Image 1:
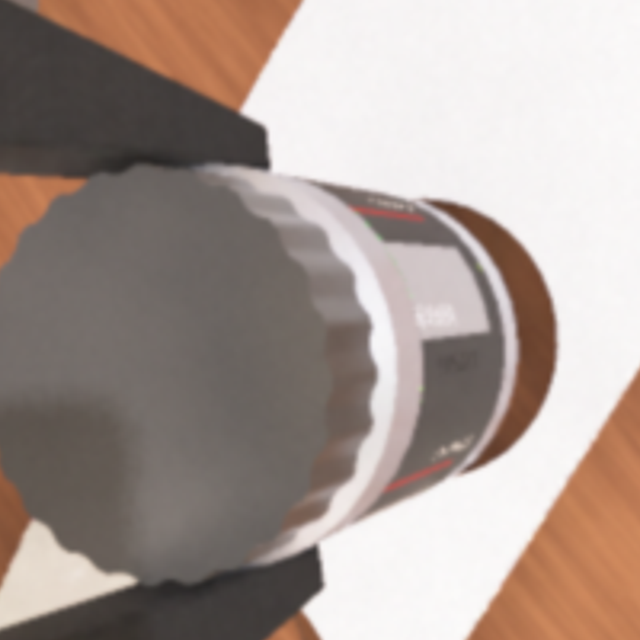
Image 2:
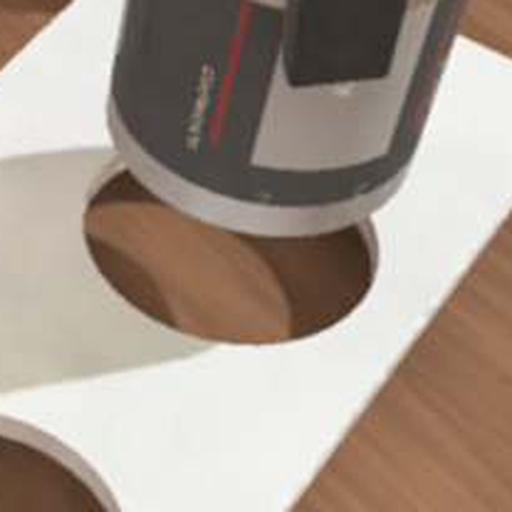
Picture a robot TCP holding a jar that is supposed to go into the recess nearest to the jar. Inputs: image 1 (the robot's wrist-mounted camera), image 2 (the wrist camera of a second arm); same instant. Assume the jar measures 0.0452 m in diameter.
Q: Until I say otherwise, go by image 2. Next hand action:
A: It's lined up and straight, so push it straight in.
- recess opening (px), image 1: (420, 339)
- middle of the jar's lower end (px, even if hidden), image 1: (372, 347)
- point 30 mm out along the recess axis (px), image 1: (348, 348)
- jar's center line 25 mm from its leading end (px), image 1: (300, 356)
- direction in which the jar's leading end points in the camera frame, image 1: [0.24, -0.05, 0.97]
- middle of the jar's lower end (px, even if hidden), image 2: (256, 133)
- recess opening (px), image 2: (230, 231)
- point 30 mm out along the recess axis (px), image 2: (267, 87)
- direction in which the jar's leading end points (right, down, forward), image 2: [-0.05, 0.64, 0.76]
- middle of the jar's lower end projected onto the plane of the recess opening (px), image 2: (230, 232)
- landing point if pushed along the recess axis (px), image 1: (420, 341)
